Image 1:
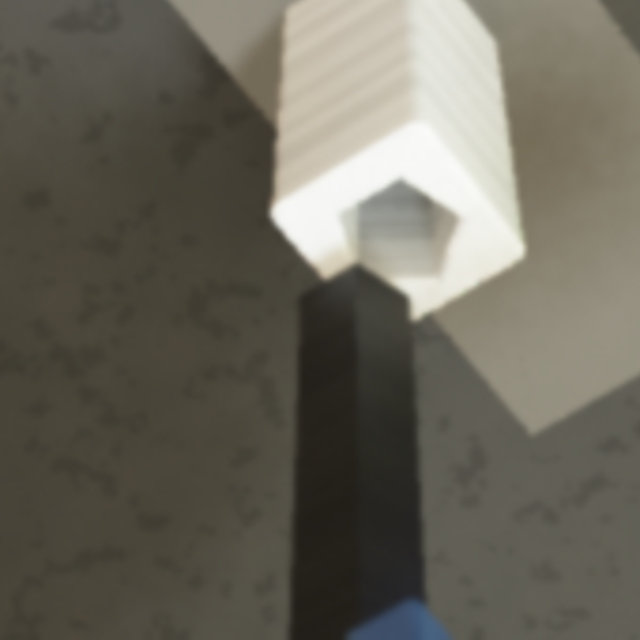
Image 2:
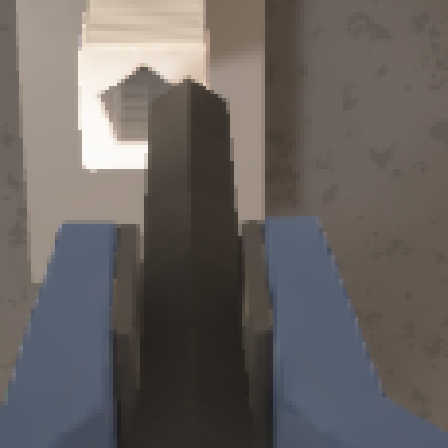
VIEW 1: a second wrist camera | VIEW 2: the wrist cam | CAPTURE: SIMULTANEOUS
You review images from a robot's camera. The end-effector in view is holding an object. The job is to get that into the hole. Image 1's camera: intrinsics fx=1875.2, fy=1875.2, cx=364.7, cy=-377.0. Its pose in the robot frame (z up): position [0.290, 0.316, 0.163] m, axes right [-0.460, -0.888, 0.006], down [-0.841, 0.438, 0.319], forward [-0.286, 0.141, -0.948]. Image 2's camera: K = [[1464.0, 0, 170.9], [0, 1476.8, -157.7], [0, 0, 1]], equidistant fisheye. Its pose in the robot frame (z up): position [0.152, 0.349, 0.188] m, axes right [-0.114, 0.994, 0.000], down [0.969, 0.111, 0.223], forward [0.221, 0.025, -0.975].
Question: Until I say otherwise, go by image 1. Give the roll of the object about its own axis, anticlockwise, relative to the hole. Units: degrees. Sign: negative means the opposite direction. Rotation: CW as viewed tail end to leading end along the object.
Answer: 0
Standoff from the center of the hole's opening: 3.8 mm
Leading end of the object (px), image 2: (189, 114)
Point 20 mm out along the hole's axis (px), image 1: (406, 435)
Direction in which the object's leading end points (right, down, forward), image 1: [-0.01, -0.32, 0.95]
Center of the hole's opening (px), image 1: (398, 235)
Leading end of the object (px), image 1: (355, 309)
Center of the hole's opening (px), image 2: (144, 109)
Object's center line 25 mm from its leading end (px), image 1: (357, 590)
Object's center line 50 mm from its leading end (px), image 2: (193, 394)
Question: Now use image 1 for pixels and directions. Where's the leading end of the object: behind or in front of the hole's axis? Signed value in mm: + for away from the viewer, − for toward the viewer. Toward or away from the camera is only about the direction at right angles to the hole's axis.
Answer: 3.4
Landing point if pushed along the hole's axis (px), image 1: (355, 275)
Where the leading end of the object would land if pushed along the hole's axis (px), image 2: (188, 99)
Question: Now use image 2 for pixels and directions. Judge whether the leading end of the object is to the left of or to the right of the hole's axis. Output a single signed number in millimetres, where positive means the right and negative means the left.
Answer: 4.6
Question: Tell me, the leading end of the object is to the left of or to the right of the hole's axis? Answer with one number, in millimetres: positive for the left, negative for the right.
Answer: -4.6
